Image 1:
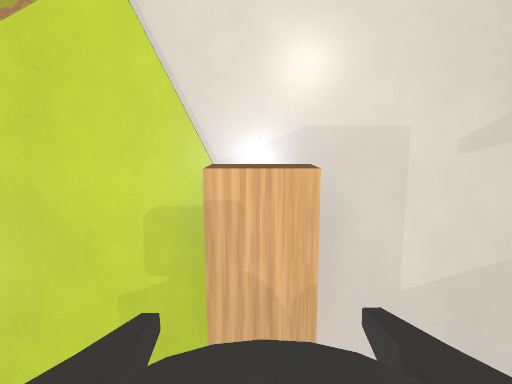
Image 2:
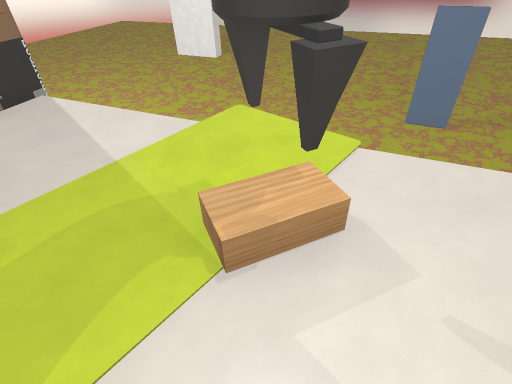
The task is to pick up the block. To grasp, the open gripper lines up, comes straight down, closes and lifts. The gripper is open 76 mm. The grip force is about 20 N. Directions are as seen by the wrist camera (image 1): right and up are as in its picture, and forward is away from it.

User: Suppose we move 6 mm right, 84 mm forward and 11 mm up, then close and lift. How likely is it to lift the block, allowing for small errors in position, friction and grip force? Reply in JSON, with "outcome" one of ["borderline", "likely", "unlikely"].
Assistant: {"outcome": "borderline"}

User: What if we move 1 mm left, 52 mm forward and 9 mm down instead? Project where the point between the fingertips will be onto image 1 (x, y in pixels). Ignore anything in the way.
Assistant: [258, 298]

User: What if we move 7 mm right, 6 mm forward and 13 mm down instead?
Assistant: [278, 345]
